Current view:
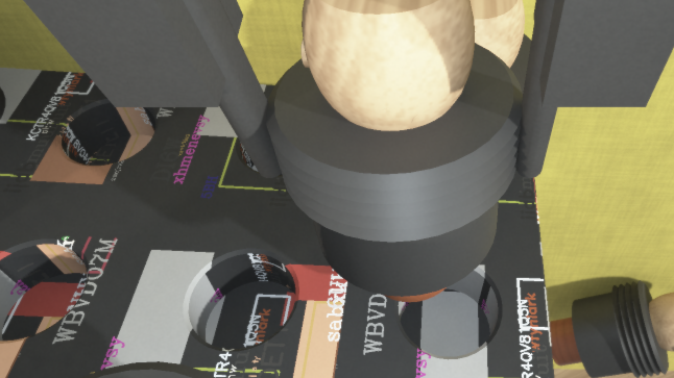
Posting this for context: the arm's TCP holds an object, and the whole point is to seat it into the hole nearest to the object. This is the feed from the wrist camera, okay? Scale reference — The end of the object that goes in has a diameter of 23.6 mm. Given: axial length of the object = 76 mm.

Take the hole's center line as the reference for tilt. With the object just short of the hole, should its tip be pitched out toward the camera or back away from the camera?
Back away from the camera
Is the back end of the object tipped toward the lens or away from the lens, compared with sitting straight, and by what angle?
Away from the lens, 6°
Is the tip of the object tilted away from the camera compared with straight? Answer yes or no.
no
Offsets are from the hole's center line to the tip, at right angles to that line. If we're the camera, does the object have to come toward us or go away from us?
toward us
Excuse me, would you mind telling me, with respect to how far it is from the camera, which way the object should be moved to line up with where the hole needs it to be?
Nearer the camera
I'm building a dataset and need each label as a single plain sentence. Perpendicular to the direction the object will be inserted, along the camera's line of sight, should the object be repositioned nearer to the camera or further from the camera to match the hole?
It should be repositioned nearer to the camera.
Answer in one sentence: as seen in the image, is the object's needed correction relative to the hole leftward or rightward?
Its needed correction is rightward.
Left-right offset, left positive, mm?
10.4 mm
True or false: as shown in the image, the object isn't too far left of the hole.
False
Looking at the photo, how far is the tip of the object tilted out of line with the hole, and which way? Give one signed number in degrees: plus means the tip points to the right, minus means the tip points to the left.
5°
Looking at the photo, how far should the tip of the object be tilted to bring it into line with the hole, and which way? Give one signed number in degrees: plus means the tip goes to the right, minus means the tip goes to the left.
-5°
